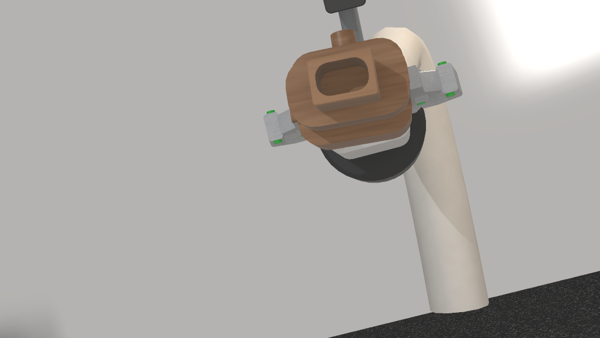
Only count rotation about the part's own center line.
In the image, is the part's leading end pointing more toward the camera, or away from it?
Toward

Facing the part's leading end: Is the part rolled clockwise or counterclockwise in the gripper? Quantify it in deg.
Clockwise, 5°

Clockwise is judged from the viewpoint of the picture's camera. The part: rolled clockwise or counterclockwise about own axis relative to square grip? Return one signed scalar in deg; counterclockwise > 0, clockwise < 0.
-5

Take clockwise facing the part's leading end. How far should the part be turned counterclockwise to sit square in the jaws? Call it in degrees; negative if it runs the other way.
5

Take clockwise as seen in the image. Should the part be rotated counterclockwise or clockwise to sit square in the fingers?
Counterclockwise
